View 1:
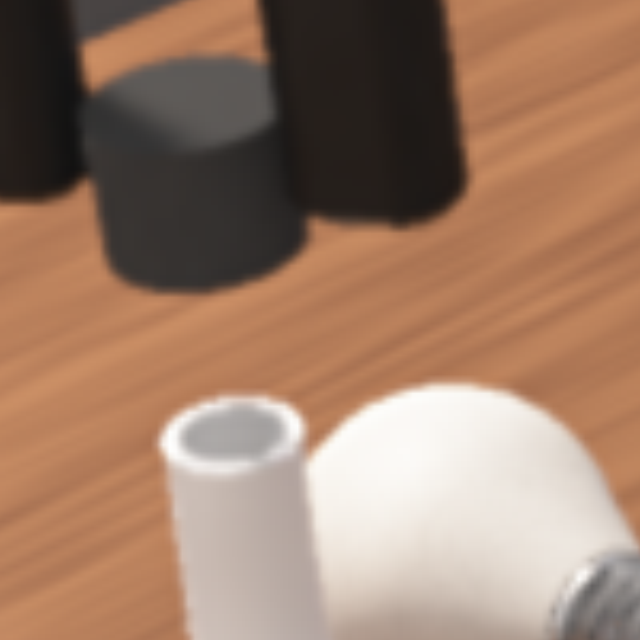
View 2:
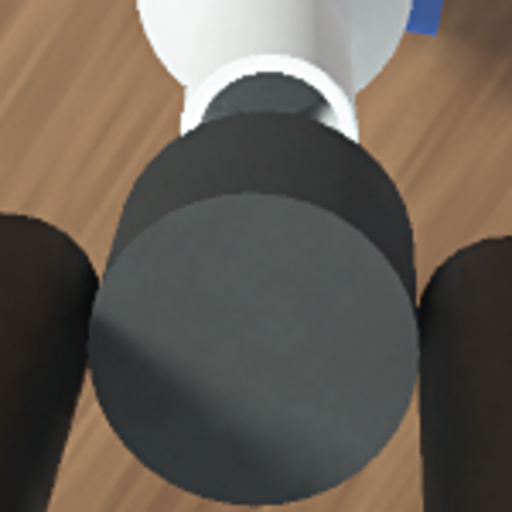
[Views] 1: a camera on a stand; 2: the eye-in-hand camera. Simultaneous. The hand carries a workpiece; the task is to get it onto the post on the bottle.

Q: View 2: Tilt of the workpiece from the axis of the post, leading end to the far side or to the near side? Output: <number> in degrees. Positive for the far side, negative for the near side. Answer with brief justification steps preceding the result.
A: Leading end at [265, 252]
10 mm back along its center line: [255, 333]
If it were straight, that would be at [262, 334]
The difference has a component of 0.3 px to the near side
At about 19.71 px/mm, that's 0.3 / 19.71 = 0.0 mm
Its back end leans asin(0.0 / 10) = 0° that way
Final answer: 0

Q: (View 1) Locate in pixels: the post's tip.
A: [233, 433]

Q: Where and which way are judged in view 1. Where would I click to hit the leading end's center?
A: [208, 245]

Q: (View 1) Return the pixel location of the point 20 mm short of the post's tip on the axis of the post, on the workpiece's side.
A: [203, 204]

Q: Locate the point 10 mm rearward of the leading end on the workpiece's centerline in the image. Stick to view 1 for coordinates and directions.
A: [188, 126]

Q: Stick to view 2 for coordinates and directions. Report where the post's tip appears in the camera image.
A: [269, 141]

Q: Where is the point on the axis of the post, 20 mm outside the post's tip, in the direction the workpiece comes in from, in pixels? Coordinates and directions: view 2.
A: [264, 277]

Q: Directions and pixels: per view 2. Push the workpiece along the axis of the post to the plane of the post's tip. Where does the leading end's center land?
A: [269, 142]

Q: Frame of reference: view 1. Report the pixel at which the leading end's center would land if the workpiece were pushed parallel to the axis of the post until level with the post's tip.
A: [232, 433]

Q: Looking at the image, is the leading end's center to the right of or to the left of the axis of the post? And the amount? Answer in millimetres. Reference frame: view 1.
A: 0.0 mm

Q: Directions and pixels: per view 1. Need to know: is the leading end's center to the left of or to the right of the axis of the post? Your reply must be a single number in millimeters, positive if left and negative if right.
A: 0.0
